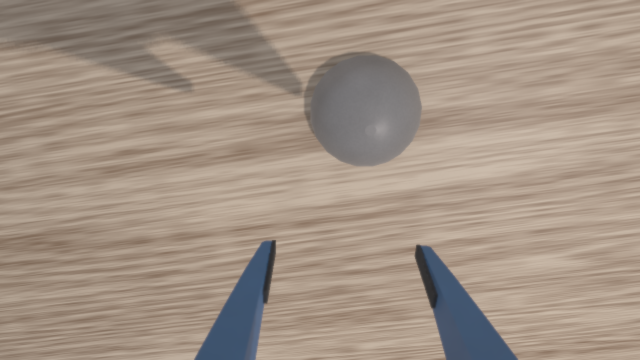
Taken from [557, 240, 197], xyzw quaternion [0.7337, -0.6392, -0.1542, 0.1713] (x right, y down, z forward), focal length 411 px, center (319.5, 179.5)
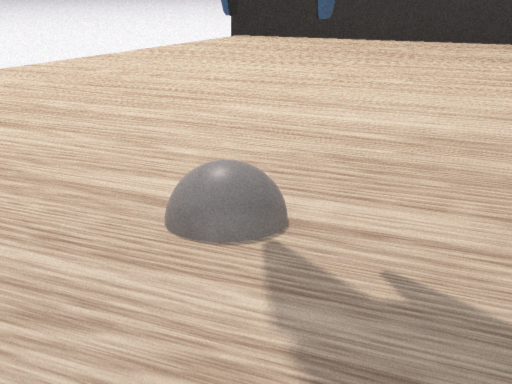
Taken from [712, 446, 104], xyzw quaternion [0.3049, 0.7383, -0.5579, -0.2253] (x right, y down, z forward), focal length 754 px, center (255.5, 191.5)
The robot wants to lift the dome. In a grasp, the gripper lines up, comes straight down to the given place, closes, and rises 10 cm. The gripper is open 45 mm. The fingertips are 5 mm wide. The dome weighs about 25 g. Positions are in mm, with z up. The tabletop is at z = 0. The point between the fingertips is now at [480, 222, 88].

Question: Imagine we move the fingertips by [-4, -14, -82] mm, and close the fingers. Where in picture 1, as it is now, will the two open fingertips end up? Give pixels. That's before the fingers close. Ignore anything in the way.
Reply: [319, 160] and [407, 162]

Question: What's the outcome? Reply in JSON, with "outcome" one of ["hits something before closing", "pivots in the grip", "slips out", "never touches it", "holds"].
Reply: {"outcome": "slips out"}
